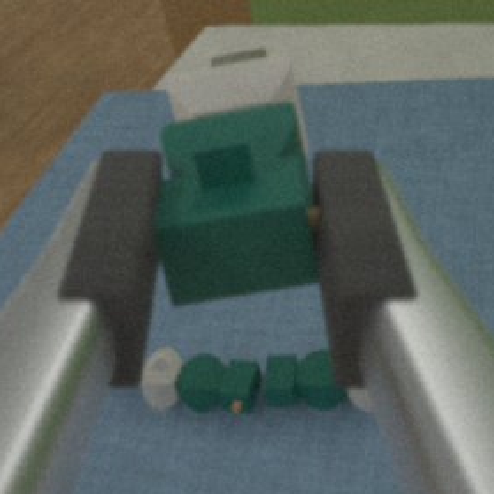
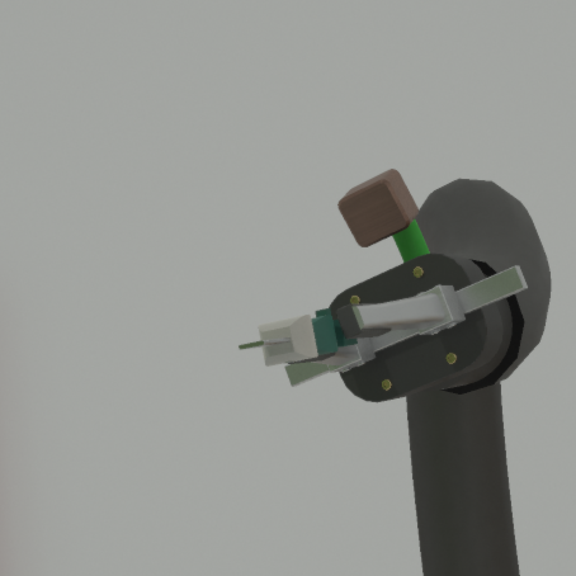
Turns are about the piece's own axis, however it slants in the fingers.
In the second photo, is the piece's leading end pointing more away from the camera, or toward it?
Toward
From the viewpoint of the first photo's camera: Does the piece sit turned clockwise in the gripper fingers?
No
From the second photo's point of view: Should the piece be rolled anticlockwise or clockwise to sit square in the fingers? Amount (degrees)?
11 degrees anticlockwise
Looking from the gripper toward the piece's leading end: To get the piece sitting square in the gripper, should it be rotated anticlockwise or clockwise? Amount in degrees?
11 degrees clockwise
